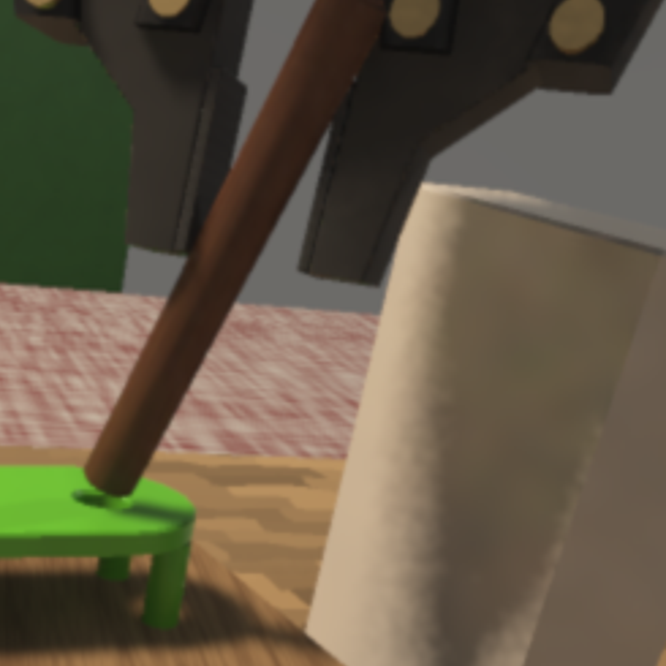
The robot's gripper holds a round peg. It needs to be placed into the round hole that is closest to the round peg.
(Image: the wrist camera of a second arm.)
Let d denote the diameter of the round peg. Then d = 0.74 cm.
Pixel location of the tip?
[107, 482]
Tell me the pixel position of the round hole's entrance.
[102, 498]
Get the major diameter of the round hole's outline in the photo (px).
57 px
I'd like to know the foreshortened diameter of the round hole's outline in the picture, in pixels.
17 px
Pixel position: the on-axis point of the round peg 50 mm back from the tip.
[306, 95]
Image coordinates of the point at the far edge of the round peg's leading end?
[111, 469]
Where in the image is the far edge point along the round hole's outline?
[104, 490]
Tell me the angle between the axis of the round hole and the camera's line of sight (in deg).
73°
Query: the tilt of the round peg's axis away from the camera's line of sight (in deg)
63°
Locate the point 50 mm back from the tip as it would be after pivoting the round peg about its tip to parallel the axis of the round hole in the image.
[170, 45]
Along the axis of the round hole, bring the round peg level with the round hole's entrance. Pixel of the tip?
[104, 504]
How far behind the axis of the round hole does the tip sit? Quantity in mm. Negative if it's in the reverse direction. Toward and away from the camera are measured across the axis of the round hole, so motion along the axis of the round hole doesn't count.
-2.7
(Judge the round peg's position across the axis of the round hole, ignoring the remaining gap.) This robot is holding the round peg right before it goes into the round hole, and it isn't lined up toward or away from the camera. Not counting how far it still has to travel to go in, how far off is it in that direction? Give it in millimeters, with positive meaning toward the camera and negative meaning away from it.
+2.7 mm
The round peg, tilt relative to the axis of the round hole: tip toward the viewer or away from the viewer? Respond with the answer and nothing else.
Away
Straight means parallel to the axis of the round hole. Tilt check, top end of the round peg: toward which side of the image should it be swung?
Left
